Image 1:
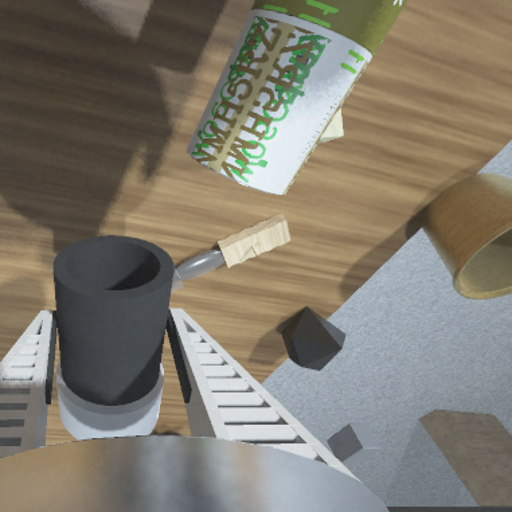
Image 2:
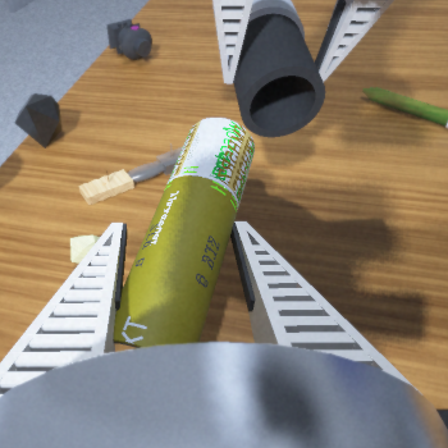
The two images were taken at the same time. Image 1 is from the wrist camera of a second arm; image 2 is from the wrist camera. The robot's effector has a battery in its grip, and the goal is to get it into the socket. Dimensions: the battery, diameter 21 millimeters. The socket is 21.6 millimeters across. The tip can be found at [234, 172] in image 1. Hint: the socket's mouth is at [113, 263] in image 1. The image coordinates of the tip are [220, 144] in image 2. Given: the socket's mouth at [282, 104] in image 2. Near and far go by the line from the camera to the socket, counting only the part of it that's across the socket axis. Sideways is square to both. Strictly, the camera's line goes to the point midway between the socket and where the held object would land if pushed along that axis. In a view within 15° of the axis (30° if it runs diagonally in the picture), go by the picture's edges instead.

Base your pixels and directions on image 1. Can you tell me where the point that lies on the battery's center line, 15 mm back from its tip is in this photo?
[279, 89]
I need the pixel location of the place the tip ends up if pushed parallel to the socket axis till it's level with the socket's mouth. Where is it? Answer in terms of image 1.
[214, 262]
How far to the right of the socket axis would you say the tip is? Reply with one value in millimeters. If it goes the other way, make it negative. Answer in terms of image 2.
-21.3
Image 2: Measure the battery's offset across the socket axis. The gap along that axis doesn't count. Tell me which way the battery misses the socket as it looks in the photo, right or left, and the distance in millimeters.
Left, 21.3 millimeters
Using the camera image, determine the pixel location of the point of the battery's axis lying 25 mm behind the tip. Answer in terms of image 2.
[198, 206]
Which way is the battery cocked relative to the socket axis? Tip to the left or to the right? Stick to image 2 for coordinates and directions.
right
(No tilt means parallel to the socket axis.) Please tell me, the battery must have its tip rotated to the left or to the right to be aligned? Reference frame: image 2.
To the left.
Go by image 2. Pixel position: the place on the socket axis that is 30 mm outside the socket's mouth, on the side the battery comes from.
[302, 167]
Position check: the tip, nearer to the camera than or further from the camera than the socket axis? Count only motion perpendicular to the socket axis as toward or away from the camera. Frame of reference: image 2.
nearer
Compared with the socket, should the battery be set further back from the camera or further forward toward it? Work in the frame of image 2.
Further back
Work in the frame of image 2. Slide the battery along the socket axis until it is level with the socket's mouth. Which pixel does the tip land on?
[213, 103]
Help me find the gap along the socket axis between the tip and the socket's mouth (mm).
20.6
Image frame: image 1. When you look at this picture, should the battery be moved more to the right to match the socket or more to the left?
left
